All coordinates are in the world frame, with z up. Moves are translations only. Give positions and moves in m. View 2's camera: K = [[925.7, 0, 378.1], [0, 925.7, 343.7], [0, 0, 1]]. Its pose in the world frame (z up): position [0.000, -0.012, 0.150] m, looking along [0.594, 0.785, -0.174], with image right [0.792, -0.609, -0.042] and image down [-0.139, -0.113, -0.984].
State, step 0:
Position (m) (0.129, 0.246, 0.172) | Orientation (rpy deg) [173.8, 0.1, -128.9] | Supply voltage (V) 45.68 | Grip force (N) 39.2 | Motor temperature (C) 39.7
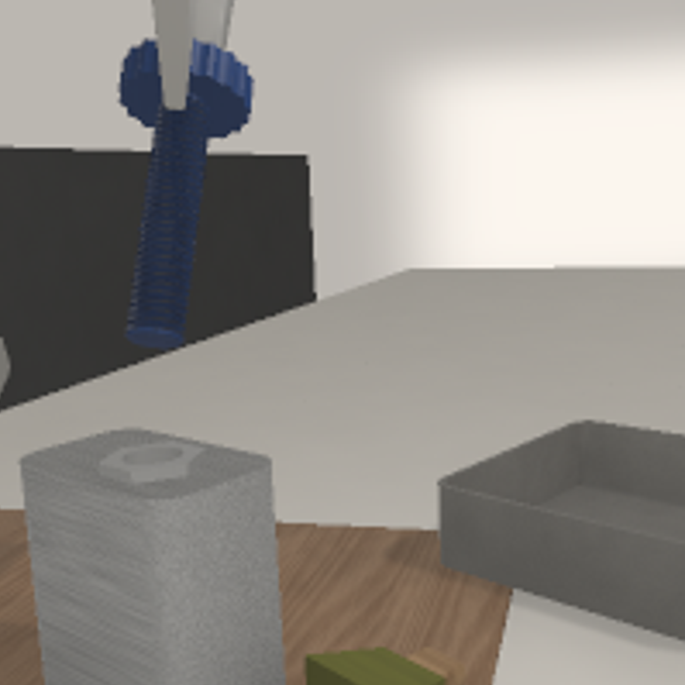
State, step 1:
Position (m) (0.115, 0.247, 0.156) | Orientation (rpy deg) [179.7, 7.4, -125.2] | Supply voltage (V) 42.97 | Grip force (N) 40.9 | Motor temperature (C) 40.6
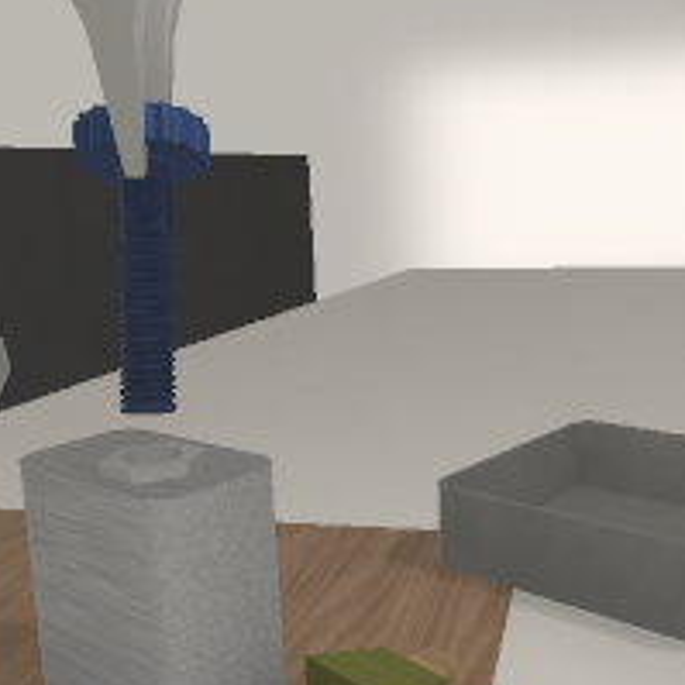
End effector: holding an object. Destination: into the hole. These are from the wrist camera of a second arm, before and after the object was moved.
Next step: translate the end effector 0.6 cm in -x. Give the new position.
(0.109, 0.247, 0.156)
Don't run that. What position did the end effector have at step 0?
(0.129, 0.246, 0.172)
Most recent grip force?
40.9 N
